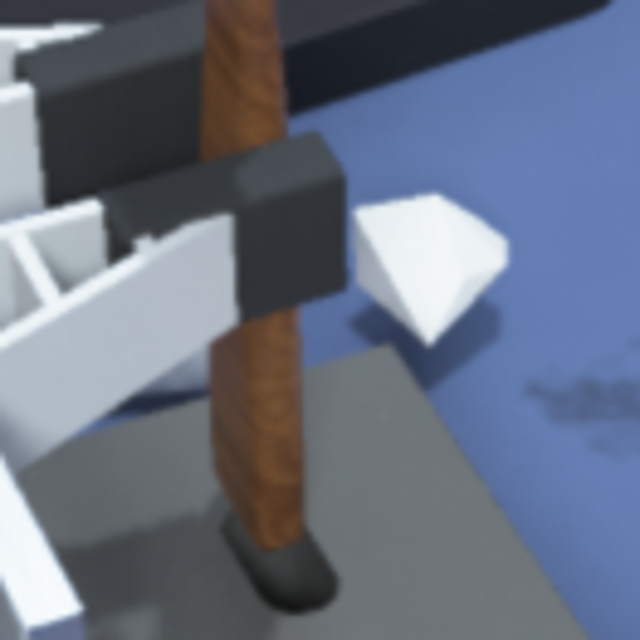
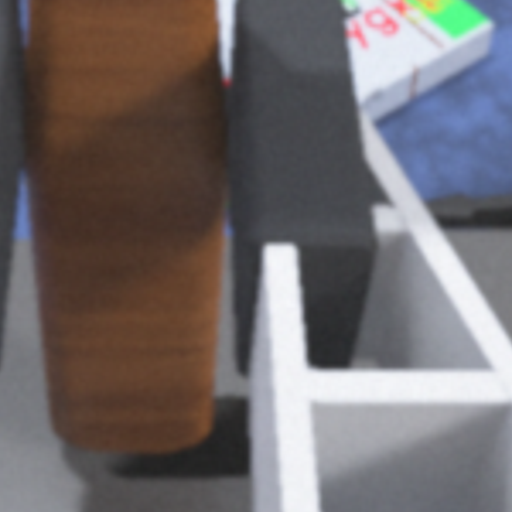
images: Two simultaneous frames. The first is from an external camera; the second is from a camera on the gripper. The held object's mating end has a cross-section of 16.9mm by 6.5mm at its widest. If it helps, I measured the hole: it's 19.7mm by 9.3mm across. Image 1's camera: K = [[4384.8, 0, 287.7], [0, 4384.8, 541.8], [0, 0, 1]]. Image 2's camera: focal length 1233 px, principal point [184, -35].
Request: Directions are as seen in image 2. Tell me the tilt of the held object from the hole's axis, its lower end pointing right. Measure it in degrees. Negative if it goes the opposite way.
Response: -2
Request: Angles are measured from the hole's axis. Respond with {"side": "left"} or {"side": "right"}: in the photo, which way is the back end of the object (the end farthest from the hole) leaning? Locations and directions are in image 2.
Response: {"side": "right"}
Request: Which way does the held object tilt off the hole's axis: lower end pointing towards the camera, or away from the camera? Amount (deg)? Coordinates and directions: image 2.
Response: 0 deg
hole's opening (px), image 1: [280, 556]
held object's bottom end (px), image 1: [259, 520]
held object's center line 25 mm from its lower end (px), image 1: [254, 358]
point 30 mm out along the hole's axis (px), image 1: [271, 352]
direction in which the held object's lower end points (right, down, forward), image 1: [0.02, 0.70, 0.71]
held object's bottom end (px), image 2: [131, 435]
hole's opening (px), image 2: [185, 436]
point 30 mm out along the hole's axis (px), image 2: [177, 271]
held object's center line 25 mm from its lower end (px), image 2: [128, 302]
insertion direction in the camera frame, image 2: [0.02, 0.75, 0.66]
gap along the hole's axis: 0.6 mm
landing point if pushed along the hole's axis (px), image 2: [131, 438]
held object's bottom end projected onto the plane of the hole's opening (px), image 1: [259, 525]
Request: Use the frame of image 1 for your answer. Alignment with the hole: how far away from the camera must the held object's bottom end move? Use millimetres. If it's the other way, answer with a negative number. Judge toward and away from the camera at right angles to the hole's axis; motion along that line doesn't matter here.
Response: -5.3
